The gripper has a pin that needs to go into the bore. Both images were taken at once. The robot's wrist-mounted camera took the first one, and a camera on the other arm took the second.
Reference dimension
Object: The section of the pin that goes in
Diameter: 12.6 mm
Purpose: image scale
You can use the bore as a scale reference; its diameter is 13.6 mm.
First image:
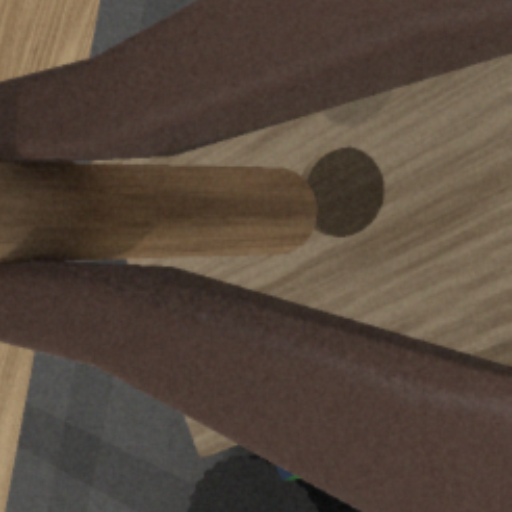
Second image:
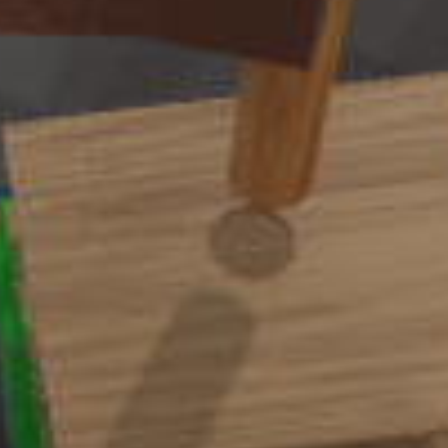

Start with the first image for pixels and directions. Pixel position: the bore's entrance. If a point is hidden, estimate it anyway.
(339, 191)
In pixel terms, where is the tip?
(276, 211)
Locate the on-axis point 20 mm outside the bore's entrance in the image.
(249, 183)
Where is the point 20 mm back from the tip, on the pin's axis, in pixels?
(179, 211)
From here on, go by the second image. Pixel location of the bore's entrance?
(252, 242)
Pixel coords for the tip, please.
(270, 176)
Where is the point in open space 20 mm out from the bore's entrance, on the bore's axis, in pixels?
(263, 166)
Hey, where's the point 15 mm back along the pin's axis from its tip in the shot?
(281, 110)
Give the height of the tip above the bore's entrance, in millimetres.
13.2 mm
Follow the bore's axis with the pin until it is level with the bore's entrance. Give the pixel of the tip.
(262, 225)
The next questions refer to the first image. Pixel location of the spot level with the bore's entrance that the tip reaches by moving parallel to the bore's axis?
(334, 215)
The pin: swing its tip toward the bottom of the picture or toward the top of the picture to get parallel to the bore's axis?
Down
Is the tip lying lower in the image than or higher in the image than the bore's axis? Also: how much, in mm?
Lower, 3.6 mm
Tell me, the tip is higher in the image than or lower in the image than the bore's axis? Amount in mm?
Lower, 3.6 mm
